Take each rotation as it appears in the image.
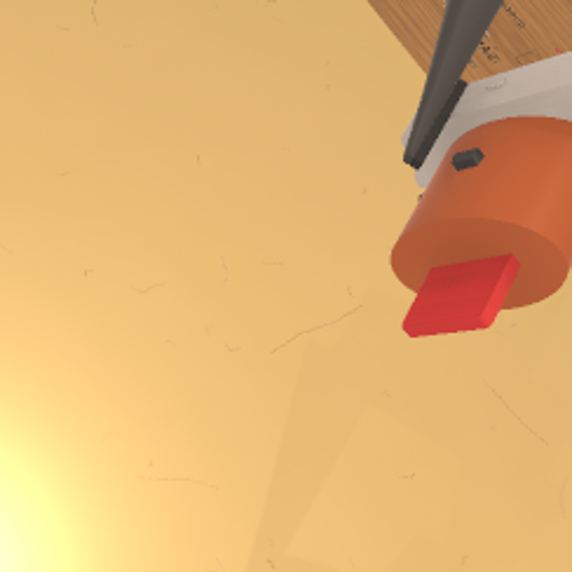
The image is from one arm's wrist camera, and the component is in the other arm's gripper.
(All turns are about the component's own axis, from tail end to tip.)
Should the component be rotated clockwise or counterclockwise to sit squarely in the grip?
counterclockwise
